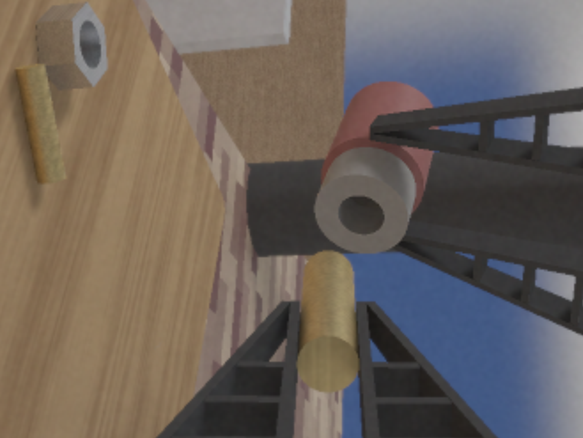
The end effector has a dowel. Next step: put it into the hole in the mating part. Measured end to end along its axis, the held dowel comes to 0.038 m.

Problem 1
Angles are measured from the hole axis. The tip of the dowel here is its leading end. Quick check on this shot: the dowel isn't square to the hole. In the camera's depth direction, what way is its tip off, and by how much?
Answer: Away from the camera, 20°
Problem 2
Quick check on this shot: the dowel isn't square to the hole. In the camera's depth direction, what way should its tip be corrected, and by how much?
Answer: Toward the camera, 20°
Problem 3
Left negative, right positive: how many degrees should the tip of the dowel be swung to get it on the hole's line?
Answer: 7°
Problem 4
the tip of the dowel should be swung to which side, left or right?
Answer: right
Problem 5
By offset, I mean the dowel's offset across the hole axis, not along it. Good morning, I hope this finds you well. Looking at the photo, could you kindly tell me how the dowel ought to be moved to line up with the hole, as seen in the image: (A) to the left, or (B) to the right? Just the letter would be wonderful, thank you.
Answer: B
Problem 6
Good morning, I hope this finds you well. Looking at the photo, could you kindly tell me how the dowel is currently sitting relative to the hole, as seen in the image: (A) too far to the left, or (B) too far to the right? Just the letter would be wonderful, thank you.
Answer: A
